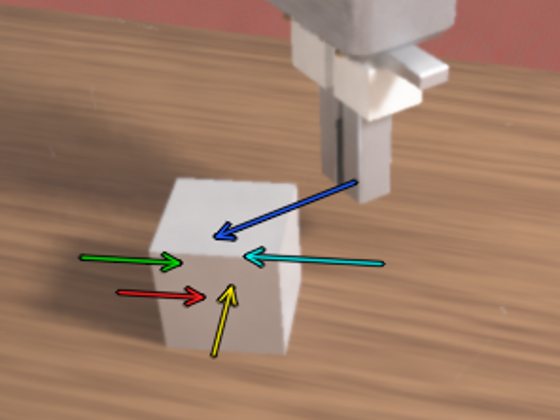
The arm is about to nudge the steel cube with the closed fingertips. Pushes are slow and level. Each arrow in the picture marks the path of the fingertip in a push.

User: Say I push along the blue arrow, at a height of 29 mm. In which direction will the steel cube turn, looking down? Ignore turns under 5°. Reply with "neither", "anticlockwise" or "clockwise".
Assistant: anticlockwise
